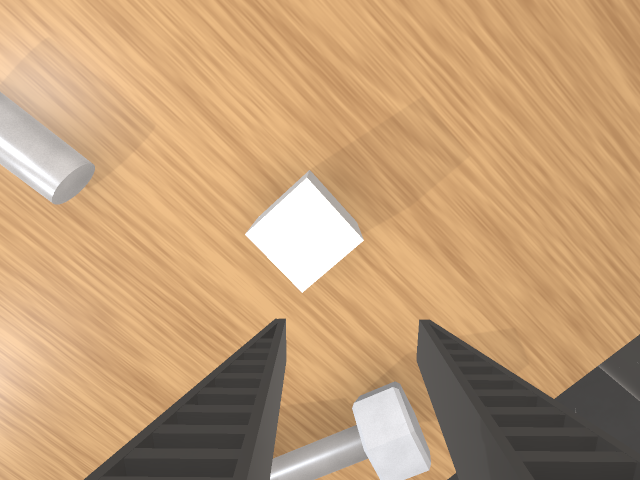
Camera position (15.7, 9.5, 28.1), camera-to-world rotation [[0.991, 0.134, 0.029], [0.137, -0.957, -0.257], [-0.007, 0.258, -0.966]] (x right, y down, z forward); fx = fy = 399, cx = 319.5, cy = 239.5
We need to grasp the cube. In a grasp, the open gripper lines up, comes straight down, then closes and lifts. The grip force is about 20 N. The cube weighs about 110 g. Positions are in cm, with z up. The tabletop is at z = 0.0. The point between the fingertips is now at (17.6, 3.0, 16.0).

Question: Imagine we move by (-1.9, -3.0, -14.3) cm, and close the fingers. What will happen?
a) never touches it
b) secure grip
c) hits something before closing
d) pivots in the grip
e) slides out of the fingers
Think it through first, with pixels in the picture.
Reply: Open fingertips: (272, 272) and (335, 272)
Their height above the table: 1.7 cm
Way in: clear.
The fingers overlap it by 3.3 cm from their tips.
They meet a corner or a slope.
That's too steep for friction to hold.
Answer: e

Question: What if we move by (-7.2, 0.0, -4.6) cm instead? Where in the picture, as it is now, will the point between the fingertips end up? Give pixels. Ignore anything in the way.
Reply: (184, 266)

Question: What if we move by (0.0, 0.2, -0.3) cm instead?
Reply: (351, 329)

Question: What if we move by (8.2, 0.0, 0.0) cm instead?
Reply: (588, 370)
